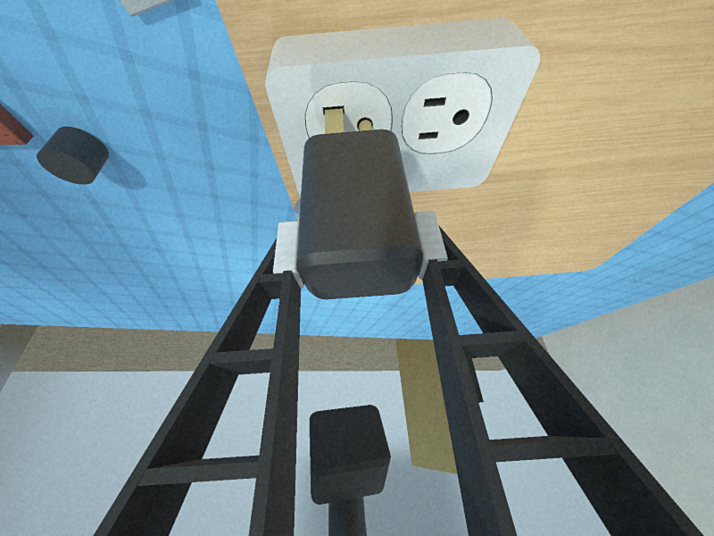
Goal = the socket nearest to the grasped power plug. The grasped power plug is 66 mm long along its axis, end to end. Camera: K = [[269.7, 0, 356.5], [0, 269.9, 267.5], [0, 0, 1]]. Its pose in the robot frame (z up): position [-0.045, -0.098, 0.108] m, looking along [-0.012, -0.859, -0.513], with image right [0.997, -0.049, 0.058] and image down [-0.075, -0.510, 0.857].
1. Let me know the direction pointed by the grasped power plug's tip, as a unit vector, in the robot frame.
[0.00, 0.00, -1.00]
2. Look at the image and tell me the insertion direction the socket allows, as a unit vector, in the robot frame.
[0.00, 0.00, -1.00]
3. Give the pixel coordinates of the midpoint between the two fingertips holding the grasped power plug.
(357, 227)
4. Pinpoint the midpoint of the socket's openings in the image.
(349, 126)
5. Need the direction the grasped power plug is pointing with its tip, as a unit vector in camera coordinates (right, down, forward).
[-0.06, -0.86, 0.51]
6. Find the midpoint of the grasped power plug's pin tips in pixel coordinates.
(349, 126)
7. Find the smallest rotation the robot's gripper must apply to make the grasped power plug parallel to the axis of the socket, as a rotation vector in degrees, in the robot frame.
[0, 0, 0]
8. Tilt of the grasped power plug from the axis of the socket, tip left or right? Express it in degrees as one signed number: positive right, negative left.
0
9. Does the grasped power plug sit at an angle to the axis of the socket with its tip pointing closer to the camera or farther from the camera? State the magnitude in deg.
0°
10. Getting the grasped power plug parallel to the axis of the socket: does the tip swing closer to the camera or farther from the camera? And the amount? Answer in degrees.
0°
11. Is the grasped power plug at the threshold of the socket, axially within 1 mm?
yes
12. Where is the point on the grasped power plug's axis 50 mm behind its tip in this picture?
(357, 232)
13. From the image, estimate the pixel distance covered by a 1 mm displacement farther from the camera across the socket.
2.6
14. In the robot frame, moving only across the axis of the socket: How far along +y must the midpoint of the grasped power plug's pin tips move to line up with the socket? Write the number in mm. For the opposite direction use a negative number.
0.0
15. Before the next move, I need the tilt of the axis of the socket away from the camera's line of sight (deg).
31°
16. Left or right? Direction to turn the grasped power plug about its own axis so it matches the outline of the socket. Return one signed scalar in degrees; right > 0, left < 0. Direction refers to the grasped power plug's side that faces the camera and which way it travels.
0
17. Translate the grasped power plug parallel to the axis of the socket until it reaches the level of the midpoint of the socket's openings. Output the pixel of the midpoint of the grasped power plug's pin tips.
(349, 126)
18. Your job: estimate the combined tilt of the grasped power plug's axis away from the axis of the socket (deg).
0°
